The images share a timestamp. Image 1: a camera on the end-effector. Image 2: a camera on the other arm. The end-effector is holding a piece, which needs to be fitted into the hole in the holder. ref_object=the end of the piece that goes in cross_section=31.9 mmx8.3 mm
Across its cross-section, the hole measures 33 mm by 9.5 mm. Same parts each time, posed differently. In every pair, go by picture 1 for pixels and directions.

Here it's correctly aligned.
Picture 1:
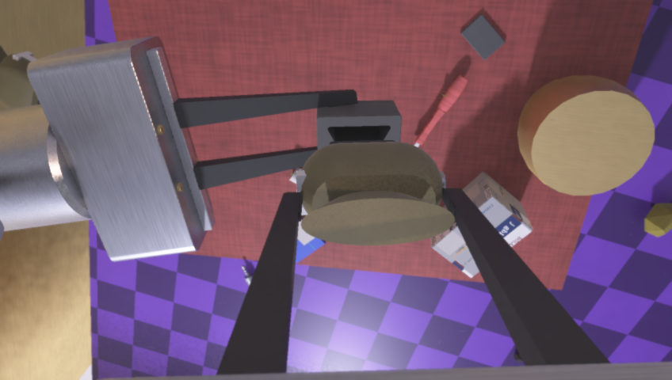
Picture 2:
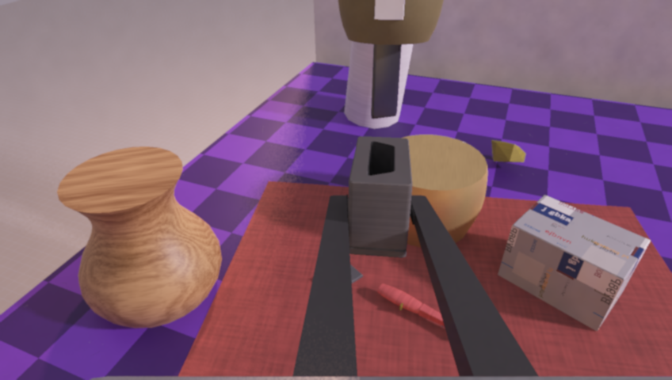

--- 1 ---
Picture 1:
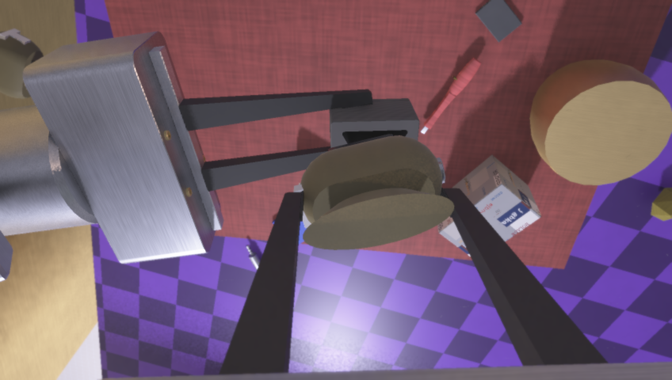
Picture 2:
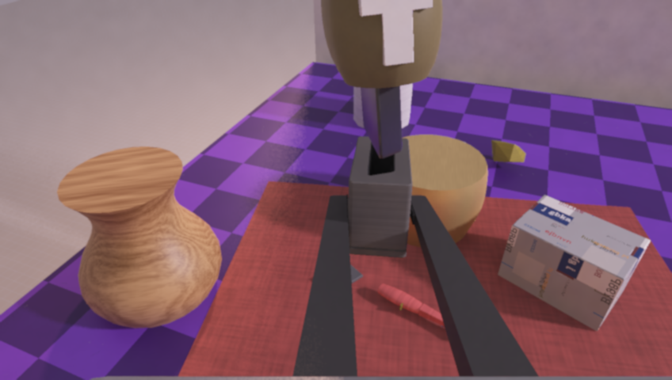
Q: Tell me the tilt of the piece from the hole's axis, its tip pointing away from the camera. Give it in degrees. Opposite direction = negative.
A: +6
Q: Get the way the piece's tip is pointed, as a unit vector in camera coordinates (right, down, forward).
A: [-0.02, -0.45, 0.89]
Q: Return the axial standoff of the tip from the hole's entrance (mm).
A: 9.2 mm

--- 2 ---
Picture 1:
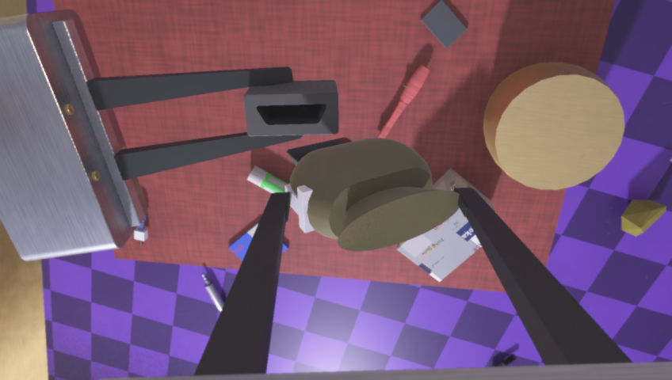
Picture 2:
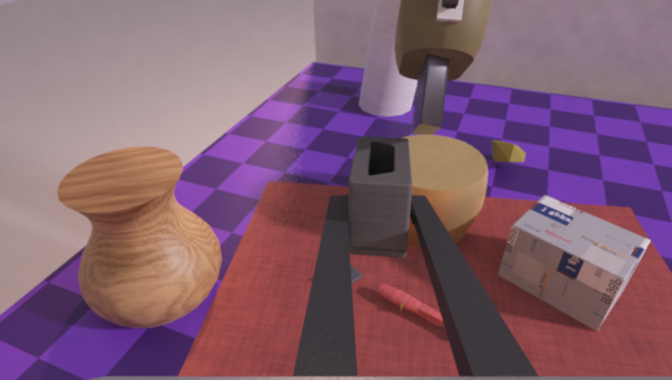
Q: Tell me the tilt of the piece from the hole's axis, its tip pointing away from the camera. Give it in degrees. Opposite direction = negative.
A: -1
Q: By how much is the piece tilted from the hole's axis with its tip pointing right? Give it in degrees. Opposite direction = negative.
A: -26
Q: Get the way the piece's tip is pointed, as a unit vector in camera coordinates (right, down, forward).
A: [-0.47, -0.42, 0.78]
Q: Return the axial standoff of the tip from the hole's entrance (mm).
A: 7.2 mm

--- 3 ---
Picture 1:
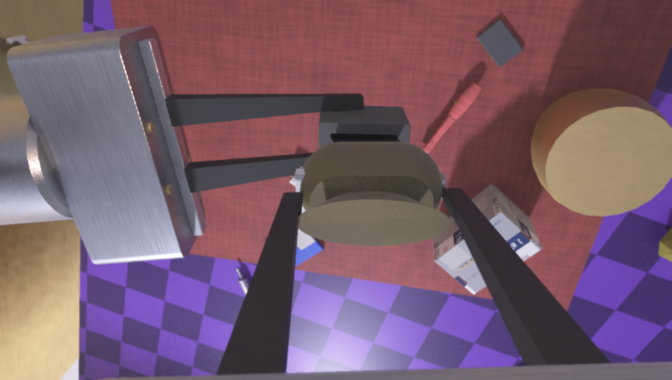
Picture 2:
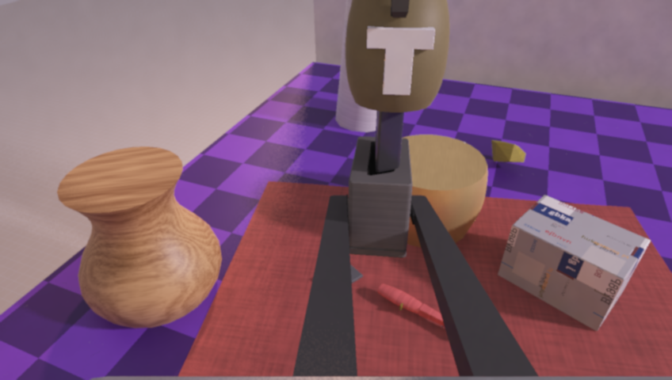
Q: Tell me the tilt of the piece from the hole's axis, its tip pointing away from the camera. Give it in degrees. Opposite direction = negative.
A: 0
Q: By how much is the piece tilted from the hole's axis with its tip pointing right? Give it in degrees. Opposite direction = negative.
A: +2
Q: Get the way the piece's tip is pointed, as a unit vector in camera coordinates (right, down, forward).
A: [0.04, -0.47, 0.88]
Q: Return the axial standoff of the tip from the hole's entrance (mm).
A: 0.7 mm

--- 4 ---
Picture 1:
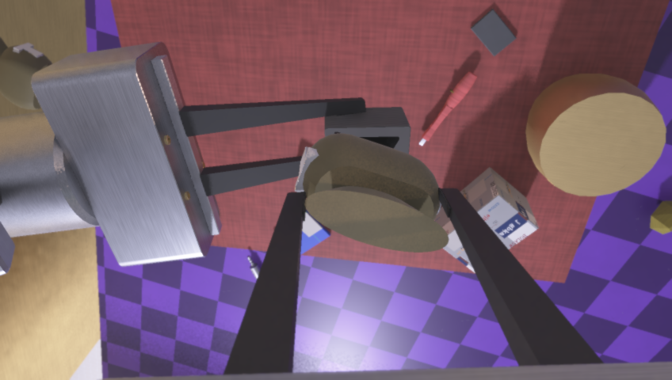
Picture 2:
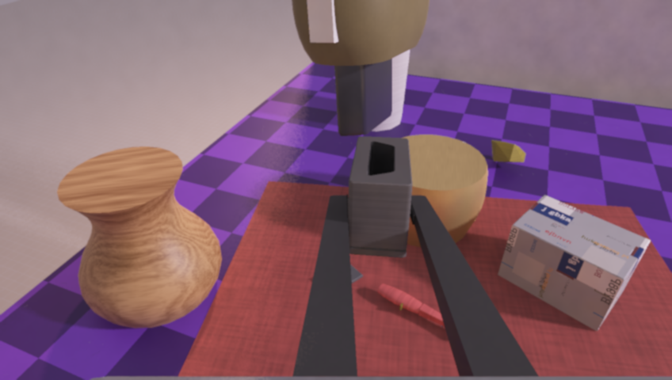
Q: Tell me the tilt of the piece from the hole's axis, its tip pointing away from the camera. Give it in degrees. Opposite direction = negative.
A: +3
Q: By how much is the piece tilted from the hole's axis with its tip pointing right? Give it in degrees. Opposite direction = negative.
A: -1
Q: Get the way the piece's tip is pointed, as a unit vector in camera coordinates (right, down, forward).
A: [-0.02, -0.45, 0.89]
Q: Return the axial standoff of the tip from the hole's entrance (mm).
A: 13.9 mm
